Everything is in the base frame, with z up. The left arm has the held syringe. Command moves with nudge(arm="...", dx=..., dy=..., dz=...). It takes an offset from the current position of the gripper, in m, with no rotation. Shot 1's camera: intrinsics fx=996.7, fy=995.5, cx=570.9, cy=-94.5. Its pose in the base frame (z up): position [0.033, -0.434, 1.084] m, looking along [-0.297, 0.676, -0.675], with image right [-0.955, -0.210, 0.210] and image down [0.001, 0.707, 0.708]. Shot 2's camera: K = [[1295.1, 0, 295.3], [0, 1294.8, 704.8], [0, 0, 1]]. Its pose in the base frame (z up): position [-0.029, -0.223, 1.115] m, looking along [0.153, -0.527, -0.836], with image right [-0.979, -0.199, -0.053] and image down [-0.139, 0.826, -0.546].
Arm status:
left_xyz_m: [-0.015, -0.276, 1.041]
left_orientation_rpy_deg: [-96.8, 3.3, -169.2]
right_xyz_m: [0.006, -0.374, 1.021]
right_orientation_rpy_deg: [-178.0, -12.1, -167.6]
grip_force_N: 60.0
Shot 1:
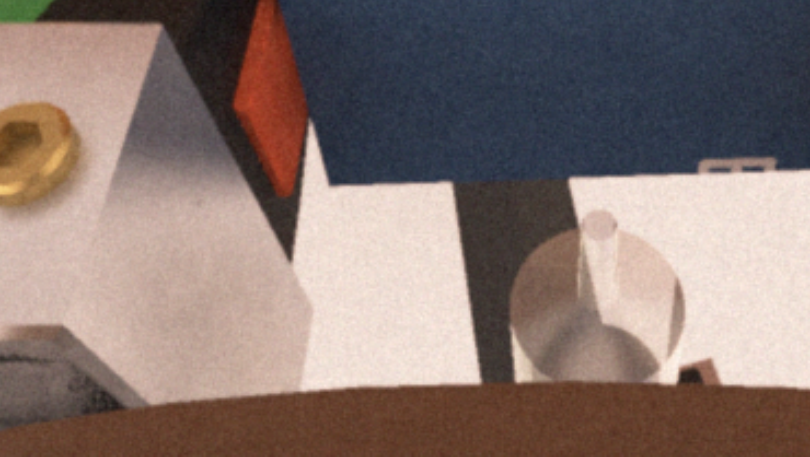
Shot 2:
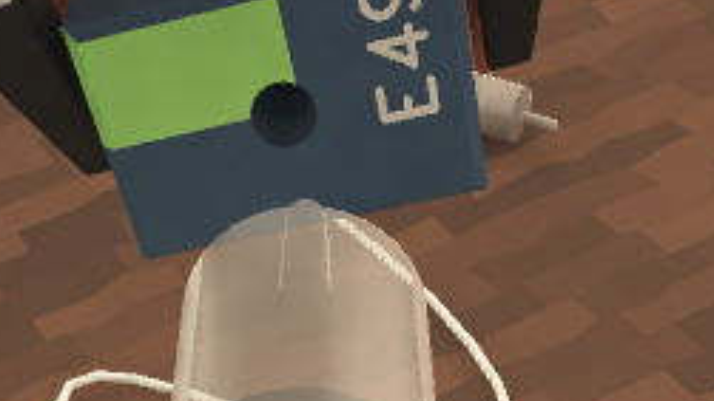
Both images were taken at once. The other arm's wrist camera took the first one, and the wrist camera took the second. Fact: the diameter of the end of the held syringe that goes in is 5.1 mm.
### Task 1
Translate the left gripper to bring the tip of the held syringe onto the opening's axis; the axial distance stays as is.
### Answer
nudge(arm="left", dx=0.003, dy=0.001, dz=-0.002)

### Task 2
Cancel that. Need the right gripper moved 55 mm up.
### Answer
nudge(arm="right", dx=0.000, dy=0.000, dz=0.055)
